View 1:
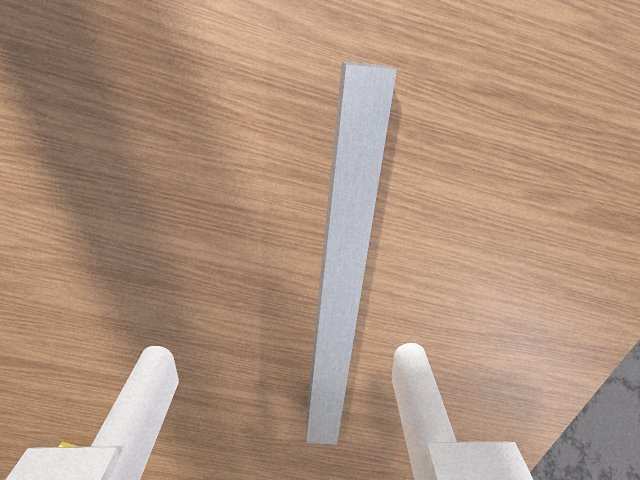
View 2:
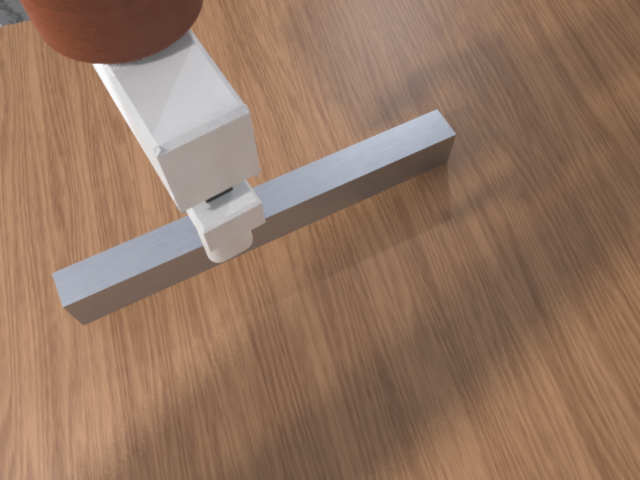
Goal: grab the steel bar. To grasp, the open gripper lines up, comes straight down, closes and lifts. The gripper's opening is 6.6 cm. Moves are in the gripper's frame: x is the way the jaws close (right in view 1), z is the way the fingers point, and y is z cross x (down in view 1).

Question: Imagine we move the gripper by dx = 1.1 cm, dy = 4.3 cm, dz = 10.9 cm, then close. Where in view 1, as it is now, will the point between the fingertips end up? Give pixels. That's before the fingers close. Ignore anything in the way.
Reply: (318, 285)

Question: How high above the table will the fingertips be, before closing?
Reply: 1.0 cm

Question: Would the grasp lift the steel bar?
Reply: Yes
